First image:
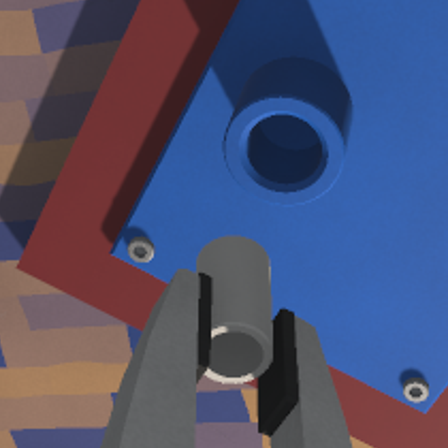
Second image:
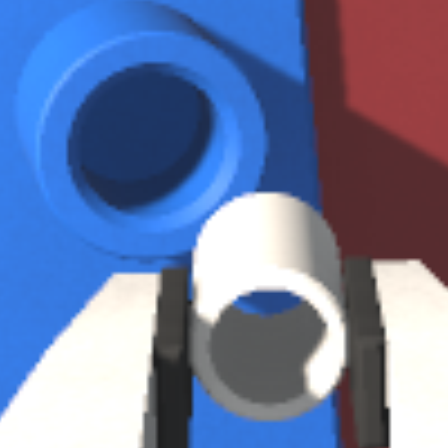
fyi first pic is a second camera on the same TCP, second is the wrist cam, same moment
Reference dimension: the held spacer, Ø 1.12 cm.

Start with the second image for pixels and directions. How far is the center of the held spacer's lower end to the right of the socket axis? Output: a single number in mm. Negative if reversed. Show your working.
Leading end at (266, 262), socket at (154, 147)
Gap along the axis ≈ 40.8 mm
Pushed straight in, it lands at (178, 143)
Its miss has a component of 24.6 px to the right
Scale that way ≈ 10.77 px/mm
Offset = 24.6 / 10.77 = 2.3 mm
So: 2.3
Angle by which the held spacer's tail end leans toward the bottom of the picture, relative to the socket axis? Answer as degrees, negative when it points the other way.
0
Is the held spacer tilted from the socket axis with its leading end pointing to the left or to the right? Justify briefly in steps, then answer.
Leading end at (266, 262)
20 mm back along its center line: (269, 344)
If it were straight, that would be at (323, 340)
The difference has a component of 53.1 px to the left
At about 14.15 px/mm, that's 53.1 / 14.15 = 3.8 mm
Its tail end leans asin(3.8 / 20) = 11° that way, so its leading end points to the right
So: right
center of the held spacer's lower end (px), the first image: (233, 265)
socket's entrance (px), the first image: (283, 152)
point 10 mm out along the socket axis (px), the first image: (275, 178)
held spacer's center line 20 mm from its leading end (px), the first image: (232, 353)
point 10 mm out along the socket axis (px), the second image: (171, 173)
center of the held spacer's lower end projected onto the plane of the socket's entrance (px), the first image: (271, 146)
